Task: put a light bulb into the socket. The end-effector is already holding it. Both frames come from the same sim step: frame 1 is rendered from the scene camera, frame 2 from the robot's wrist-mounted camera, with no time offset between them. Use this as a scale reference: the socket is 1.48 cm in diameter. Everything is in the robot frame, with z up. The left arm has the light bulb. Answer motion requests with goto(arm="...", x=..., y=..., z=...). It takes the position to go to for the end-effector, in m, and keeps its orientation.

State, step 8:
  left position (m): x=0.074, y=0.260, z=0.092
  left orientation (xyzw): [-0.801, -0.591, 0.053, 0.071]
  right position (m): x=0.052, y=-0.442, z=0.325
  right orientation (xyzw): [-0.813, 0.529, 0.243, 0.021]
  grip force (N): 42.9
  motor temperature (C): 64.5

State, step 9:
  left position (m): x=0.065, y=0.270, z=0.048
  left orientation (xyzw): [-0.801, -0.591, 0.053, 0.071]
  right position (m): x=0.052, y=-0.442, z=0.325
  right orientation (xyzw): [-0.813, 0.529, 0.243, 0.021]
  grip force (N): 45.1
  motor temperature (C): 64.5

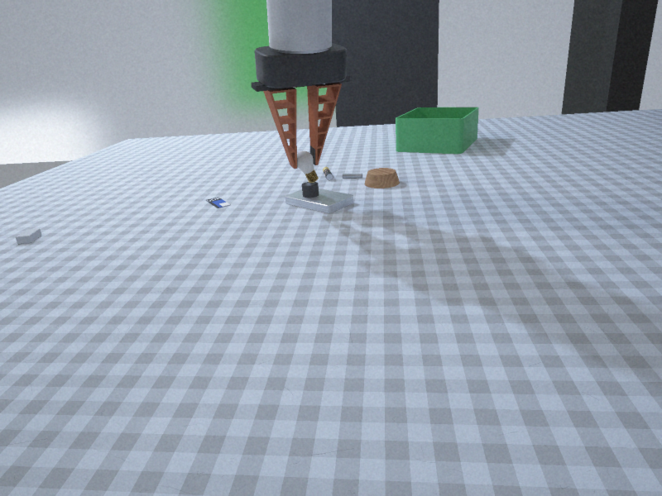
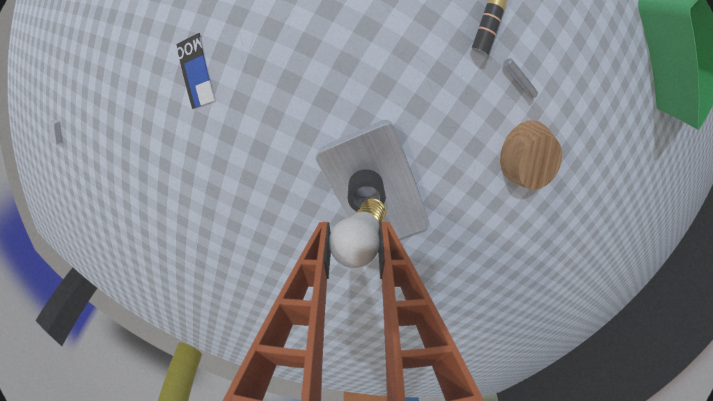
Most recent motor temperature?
64.5 C
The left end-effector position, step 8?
x=0.074, y=0.260, z=0.092
